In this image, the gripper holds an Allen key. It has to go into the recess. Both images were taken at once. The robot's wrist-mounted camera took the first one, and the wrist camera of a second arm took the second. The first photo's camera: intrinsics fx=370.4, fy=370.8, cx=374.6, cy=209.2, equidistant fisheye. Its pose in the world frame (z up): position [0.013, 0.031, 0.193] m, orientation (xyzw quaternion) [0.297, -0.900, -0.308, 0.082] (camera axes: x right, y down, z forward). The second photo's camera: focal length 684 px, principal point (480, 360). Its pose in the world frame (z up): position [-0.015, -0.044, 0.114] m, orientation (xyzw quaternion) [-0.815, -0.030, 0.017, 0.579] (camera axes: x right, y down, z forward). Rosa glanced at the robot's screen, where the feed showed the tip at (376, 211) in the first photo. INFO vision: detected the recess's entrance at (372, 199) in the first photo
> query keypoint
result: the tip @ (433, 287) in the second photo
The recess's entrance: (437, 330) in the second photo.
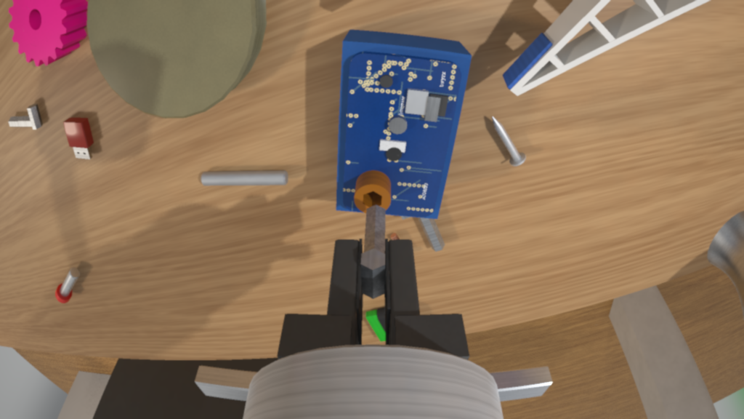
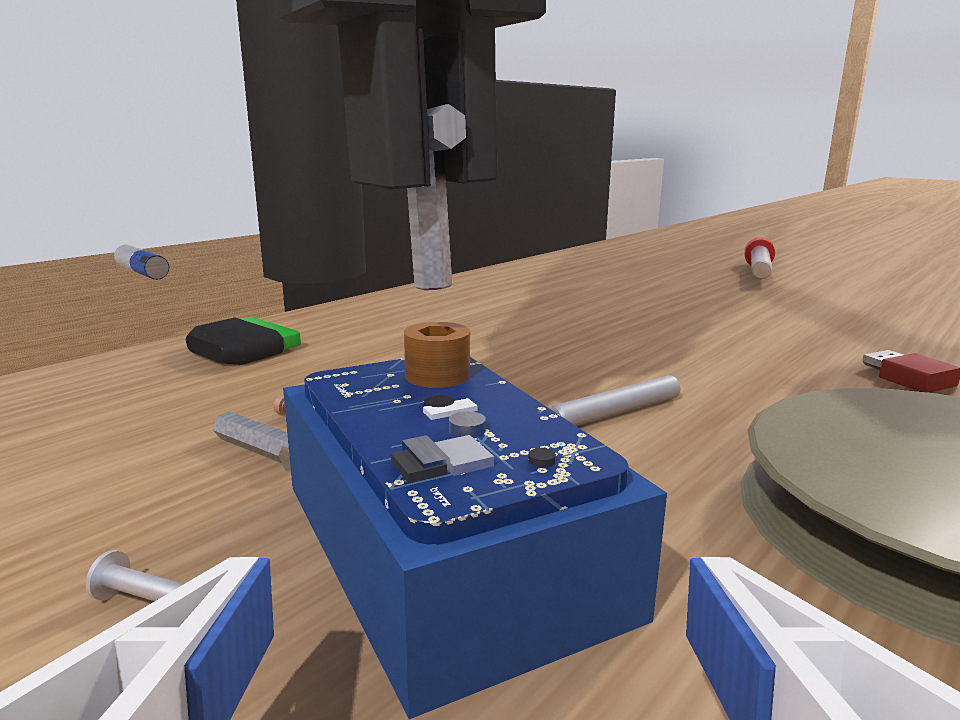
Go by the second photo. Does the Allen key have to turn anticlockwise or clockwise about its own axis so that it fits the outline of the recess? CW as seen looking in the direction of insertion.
Clockwise
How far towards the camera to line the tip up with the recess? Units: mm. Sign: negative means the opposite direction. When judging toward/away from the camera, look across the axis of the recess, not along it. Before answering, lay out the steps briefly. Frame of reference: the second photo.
The second photo: tip at (433, 287), recess at (437, 330)
The first photo: tip at (376, 211), recess at (372, 199)
Let g be the gap along the axis, d the offset away from the second photo's camera, and s the offset to the right in the second photo
s ≈ -0.6 mm
In the second photo it looks 9.6 mm out along the axis: 0.96 g + 0.29 d = 9.6
In the first photo it looks 4.5 mm out along the axis: 0.58 g + 0.74 d - 0.34 s = 4.5
Solving: g = 10.8 mm, d = -2.7 mm
Answer: -2.7
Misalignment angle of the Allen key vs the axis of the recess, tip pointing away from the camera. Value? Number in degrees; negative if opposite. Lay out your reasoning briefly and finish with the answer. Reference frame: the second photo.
If it were straight, the Allen key would be seen about 77° from end-on
It's seen about 82° from end-on
Its rear end leans 82 - 77 = 5° further from the camera, so its tip points nearer to the camera
Answer: -5
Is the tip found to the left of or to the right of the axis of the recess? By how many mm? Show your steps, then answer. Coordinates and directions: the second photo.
Tip at (433, 287), recess at (437, 330)
Gap along the axis ≈ 10.9 mm
Pushed straight in, it lands at (434, 334)
Its miss has a component of 2.8 px to the left
Scale that way ≈ 4.36 px/mm
Offset = 2.8 / 4.36 = 0.6 mm
Answer: Left, 0.6 mm
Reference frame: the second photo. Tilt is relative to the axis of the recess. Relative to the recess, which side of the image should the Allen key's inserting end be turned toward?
Left
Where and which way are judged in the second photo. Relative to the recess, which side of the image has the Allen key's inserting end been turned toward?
Right
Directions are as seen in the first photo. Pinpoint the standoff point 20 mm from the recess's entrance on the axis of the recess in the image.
(370, 231)
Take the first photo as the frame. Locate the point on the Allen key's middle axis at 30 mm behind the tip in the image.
(373, 273)
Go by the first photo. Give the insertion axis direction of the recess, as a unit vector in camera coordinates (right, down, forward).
[0.04, -0.60, 0.80]
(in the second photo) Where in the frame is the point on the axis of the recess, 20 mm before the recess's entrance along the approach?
(435, 244)
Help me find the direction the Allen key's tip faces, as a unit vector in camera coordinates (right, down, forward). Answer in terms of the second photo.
[0.05, 0.97, 0.25]
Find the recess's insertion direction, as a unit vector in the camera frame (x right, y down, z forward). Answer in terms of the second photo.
[-0.01, 0.94, 0.33]
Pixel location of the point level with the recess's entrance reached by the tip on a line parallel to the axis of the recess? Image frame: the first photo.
(376, 195)
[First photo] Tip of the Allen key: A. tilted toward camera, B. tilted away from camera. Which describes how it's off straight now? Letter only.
A
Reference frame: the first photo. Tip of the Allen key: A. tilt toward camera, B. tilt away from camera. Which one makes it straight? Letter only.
B
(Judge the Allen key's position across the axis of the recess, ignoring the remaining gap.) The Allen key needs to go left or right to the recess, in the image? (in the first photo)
Left
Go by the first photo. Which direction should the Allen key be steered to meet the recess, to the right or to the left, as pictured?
It should be steered to the left.
